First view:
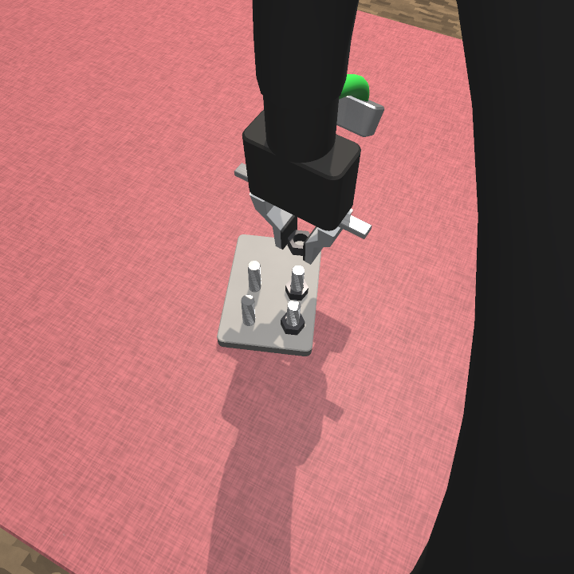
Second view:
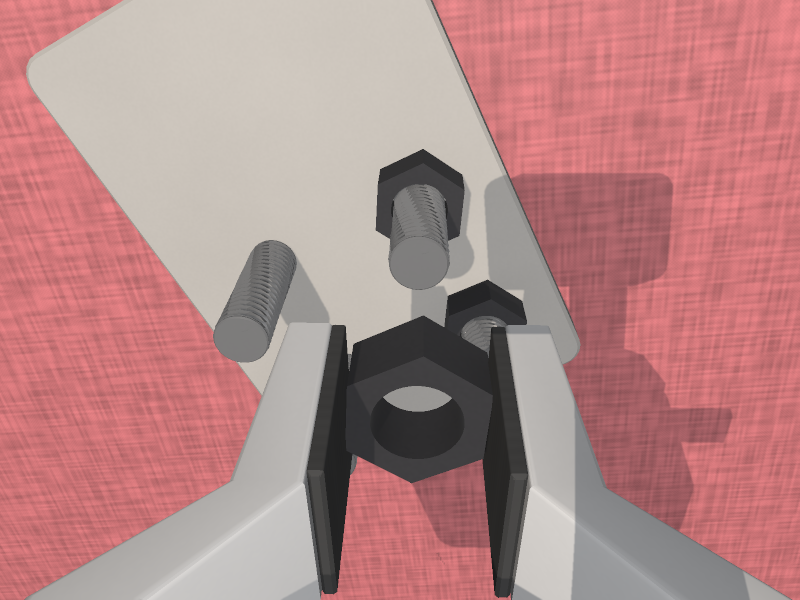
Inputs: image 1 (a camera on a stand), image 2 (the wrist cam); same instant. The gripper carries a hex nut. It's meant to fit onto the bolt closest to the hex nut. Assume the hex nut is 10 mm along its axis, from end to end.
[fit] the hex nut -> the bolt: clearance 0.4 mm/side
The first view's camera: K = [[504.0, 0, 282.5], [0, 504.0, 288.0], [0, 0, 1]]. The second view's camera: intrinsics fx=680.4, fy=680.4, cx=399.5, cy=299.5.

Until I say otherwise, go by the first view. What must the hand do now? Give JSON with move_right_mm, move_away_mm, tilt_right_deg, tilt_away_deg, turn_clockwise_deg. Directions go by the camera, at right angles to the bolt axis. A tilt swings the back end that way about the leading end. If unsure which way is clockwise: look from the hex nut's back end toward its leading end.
{"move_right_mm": 0.3, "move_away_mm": 0.6, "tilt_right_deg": 0, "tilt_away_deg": 0, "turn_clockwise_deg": 0}
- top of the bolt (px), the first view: [298, 270]
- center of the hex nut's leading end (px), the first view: [300, 246]
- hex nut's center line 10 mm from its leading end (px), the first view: [300, 239]
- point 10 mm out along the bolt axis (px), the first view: [299, 263]
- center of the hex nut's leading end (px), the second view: [417, 378]
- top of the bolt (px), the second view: [418, 264]
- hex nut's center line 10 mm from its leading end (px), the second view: [417, 422]
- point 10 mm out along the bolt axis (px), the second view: [418, 290]
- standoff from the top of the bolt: 35 mm
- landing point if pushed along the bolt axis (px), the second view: [418, 267]
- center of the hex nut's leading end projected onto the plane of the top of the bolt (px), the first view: [298, 270]
